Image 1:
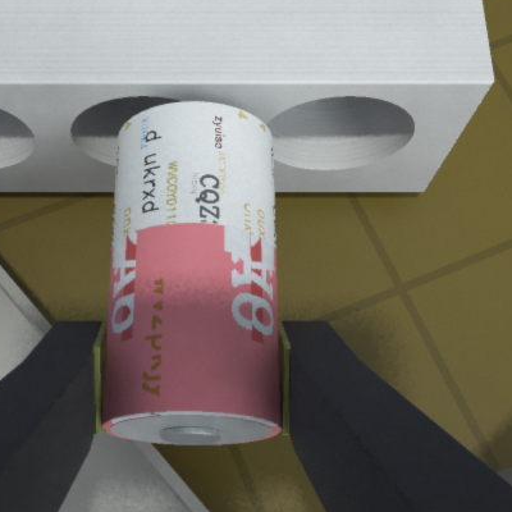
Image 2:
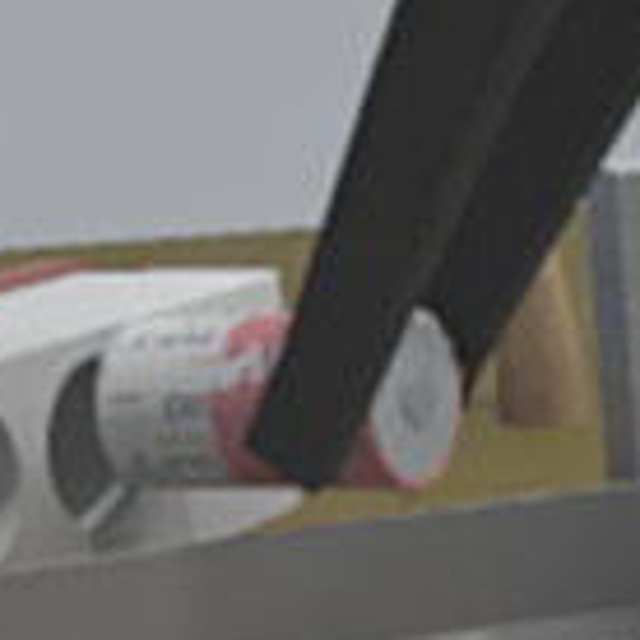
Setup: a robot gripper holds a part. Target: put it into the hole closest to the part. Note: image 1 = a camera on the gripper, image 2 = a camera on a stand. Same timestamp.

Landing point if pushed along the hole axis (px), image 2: [128, 403]
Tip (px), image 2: [146, 403]
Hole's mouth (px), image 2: [99, 441]
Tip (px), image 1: [195, 142]
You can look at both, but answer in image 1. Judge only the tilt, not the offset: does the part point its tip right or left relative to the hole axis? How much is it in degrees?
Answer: Right, 0.9°
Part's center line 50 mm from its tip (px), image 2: [365, 399]
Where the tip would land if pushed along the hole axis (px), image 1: [195, 124]
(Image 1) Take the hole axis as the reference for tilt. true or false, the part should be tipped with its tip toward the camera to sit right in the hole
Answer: true
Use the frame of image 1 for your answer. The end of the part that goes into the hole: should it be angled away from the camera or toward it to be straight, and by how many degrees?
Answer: Toward the camera, 1.9°
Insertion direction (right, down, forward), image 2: [-0.88, 0.01, 0.47]
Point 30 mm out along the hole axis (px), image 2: [230, 444]
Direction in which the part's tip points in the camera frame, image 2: [-0.87, 0.04, 0.48]
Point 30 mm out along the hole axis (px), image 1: [144, 264]
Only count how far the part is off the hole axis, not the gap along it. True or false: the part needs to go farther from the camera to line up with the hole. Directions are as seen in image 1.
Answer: True
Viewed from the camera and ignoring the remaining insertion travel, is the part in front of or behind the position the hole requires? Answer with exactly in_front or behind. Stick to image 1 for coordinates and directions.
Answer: in_front
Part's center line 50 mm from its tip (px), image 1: [192, 372]
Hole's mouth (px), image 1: [147, 136]
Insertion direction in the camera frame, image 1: [0.00, -0.93, 0.36]
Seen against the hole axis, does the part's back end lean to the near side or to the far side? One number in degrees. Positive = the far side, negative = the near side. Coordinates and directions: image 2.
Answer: -1.2
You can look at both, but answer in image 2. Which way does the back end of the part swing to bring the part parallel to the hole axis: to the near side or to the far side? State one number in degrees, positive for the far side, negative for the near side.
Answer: 1.2
